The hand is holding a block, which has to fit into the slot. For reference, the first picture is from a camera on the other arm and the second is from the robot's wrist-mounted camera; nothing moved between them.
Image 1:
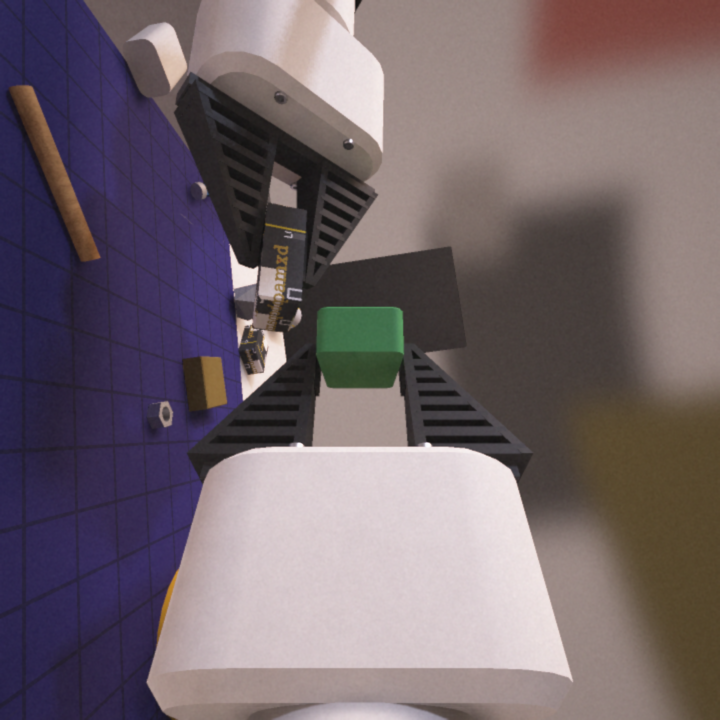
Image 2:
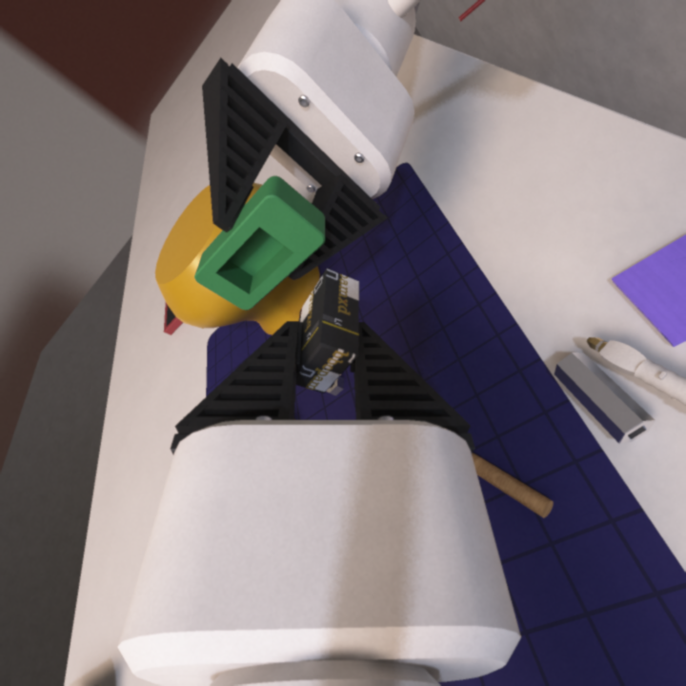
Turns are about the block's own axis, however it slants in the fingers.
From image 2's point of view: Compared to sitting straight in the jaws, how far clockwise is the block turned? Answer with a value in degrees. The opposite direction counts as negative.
25
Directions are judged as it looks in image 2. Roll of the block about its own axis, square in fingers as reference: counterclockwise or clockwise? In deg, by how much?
25 degrees clockwise
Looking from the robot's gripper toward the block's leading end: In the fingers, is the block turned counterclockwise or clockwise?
Clockwise
